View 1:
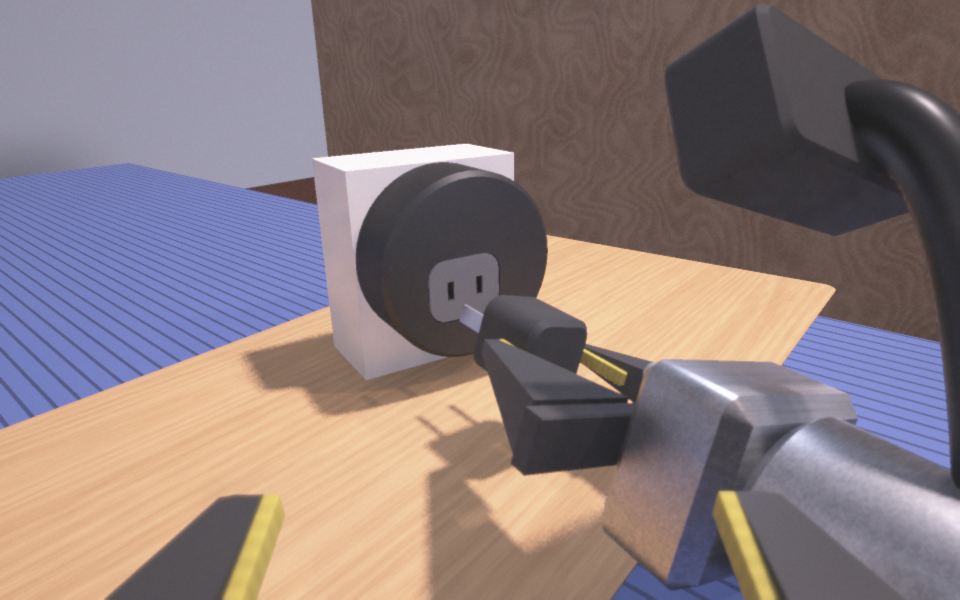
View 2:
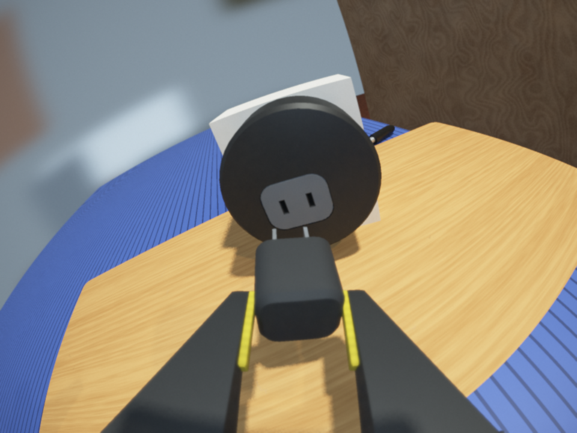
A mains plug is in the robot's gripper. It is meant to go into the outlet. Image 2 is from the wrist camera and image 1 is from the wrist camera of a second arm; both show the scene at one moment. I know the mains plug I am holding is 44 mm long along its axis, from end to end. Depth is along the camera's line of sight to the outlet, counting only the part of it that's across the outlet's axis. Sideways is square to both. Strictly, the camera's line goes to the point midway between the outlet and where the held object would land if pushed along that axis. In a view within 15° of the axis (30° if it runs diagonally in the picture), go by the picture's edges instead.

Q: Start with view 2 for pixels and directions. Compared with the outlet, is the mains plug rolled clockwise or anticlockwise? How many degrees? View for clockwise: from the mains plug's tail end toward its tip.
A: 17 degrees clockwise
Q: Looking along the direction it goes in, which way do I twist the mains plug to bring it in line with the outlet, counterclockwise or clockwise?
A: Twist it 17° counterclockwise.
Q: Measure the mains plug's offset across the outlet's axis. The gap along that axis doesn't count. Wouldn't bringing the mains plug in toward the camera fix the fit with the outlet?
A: Yes
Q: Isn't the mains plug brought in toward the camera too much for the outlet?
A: No
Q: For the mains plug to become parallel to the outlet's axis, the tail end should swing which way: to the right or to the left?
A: Left
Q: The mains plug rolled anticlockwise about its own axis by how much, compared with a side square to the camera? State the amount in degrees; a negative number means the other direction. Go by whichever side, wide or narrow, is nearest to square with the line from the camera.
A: -4
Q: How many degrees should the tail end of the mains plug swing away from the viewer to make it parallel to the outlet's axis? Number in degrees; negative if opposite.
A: -1
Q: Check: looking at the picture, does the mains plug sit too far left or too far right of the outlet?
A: Too far left
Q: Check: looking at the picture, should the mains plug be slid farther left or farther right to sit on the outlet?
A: Farther right
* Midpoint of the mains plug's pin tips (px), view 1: (476, 312)
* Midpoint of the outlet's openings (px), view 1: (465, 287)
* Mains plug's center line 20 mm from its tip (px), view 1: (510, 332)
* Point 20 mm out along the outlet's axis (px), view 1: (493, 303)
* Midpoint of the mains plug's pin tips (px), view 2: (289, 233)
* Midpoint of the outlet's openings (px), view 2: (297, 203)
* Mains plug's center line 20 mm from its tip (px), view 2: (293, 267)
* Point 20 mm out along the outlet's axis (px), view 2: (297, 229)
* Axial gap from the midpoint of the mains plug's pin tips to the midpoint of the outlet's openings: 16 mm
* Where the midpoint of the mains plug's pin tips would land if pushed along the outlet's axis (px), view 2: (290, 213)
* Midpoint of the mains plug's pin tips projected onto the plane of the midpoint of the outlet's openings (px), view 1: (455, 300)
